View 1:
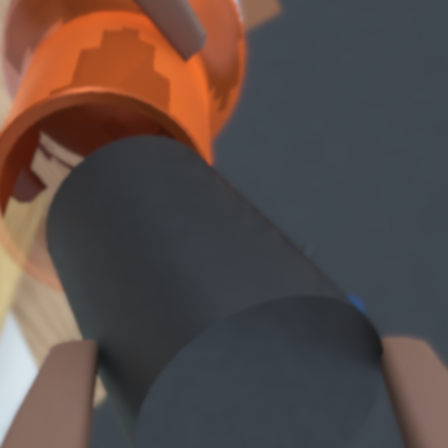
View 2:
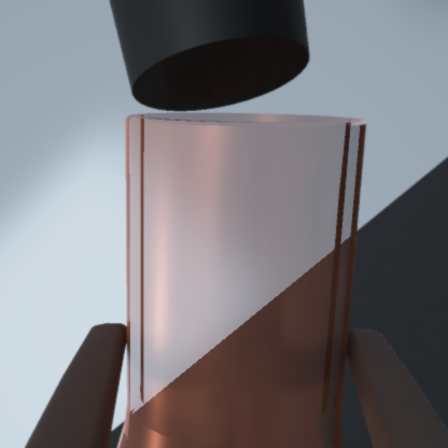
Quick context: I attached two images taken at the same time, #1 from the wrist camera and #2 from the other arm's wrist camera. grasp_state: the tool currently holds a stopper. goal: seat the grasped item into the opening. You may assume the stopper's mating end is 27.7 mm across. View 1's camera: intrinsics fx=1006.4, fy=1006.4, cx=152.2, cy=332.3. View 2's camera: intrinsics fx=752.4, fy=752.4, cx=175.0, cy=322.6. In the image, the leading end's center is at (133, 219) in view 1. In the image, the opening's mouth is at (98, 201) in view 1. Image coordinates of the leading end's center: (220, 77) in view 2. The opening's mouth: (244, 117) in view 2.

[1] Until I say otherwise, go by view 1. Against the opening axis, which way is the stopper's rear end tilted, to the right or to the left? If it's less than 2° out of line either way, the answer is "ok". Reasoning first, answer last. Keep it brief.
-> Leading end at (133, 219)
30 mm back along its center line: (222, 349)
If it were straight, that would be at (122, 333)
The difference has a component of 103.0 px to the right
At about 8.86 px/mm, that's 103.0 / 8.86 = 11.6 mm
Its rear end leans asin(11.6 / 30) = 23° that way, so its leading end points to the left
Answer: right

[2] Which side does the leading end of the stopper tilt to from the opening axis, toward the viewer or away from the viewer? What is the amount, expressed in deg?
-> 4° toward
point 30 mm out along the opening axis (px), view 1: (81, 306)
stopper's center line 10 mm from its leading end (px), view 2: (207, 8)
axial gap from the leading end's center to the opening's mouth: 5.0 mm
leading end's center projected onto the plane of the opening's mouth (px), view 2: (219, 115)
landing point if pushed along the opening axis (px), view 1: (134, 204)

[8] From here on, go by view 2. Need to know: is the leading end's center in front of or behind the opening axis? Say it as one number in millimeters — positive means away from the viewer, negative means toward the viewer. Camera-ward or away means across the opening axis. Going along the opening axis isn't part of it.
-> 3.6

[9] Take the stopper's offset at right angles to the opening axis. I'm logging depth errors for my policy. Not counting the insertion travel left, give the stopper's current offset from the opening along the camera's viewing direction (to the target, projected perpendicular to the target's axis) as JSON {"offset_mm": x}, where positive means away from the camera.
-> {"offset_mm": 3.6}
